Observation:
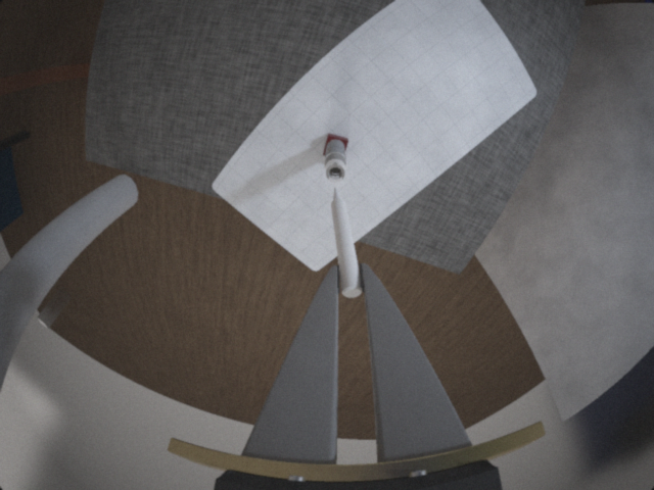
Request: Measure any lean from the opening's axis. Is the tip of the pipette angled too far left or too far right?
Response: Too far left
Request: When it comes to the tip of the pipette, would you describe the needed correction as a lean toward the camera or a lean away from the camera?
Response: Away
